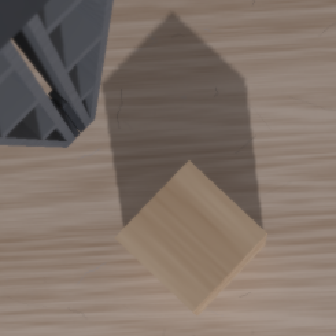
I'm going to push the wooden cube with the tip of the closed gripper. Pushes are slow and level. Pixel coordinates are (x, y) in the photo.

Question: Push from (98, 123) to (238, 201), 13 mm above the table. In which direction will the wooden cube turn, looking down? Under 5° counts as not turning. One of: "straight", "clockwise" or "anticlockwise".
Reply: clockwise

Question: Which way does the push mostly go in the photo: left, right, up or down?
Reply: right
